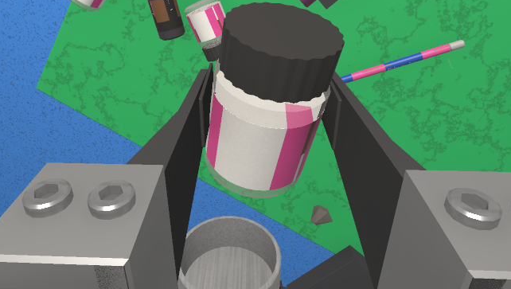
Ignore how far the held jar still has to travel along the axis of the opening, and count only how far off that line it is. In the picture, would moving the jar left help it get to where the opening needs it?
Yes
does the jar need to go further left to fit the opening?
yes
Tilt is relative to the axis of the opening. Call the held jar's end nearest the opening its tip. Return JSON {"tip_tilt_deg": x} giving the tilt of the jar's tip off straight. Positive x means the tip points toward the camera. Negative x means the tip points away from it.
{"tip_tilt_deg": -12}
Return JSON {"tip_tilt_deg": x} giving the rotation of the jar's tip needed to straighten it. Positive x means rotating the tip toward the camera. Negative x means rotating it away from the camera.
{"tip_tilt_deg": 12}
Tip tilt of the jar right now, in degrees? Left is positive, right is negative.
+8°
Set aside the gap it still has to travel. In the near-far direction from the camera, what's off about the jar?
It's too far from the camera.
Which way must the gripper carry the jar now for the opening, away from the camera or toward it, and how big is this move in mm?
Toward the camera, 9.1 mm.
